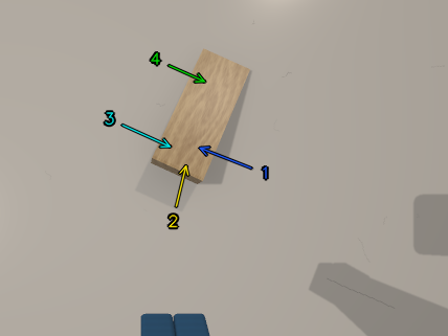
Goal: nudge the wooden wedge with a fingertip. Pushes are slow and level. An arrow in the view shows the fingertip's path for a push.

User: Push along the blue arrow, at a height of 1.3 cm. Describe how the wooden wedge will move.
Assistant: It slides, and turns clockwise by about 20° (seen from above).
